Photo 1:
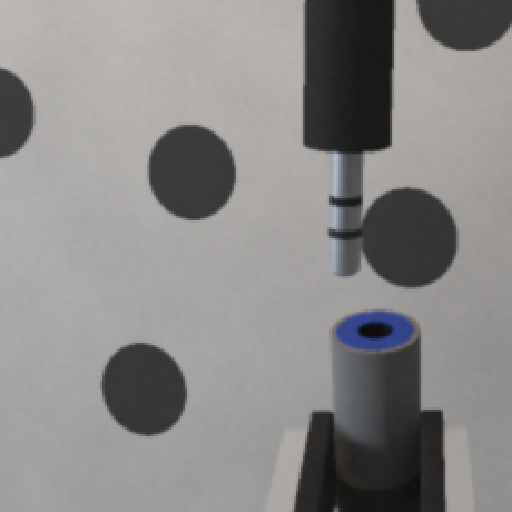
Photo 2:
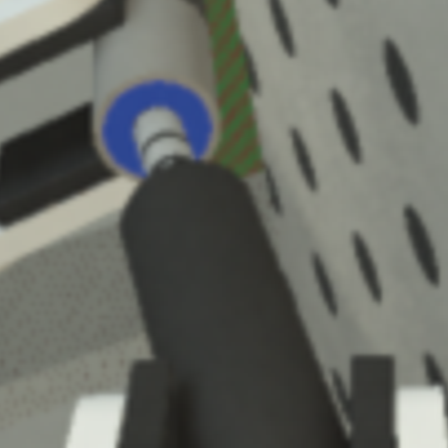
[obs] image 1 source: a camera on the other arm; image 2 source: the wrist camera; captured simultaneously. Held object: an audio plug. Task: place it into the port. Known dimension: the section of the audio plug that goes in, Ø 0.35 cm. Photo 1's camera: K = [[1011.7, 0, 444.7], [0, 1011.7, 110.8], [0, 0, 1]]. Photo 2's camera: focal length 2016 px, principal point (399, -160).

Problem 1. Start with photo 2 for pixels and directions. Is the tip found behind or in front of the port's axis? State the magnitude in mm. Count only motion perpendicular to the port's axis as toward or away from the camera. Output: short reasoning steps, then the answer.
Photo 2: tip at (156, 126), port at (157, 129)
Photo 1: tip at (344, 273), port at (375, 330)
Let g be the gap along the axis, d the offset away from photo 2's camera, and s the offset to the right in photo 2
s ≈ 0.0 mm
In photo 2 it looks -0.2 mm out along the axis: 0.47 g + 0.88 d = -0.2
In photo 1 it looks 6.1 mm out along the axis: 0.88 g - 0.22 d + 0.42 s = 6.1
Solving: g = 6.1 mm, d = -3.5 mm
Final answer: in front, 3.5 mm
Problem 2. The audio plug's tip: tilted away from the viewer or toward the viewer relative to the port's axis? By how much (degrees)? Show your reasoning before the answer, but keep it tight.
If it were straight, the audio plug would be seen about 28° from end-on
It's seen about 28° from end-on
Its back end leans 28 - 28 = 0°
Final answer: 0°
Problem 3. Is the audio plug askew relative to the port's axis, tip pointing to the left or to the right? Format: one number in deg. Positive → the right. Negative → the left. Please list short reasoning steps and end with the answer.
Tip at (156, 126)
30 mm back along its center line: (232, 355)
If it were straight, that would be at (172, 366)
The difference has a component of 61.5 px to the right
At about 17.0 px/mm, that's 61.5 / 17.0 = 3.6 mm
Its back end leans asin(3.6 / 30) = 7° that way, so its tip points to the left
Final answer: -7
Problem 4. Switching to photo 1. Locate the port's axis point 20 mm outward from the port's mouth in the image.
(371, 152)
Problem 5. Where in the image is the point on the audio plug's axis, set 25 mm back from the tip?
(349, 38)
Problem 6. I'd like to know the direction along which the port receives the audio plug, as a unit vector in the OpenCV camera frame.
[0.00, 0.96, 0.28]
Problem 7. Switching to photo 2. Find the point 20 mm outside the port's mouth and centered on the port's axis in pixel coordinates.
(166, 271)
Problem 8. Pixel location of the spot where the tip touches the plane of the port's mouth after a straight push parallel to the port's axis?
(154, 88)
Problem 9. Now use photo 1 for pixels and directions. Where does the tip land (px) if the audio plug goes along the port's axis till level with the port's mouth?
(346, 324)
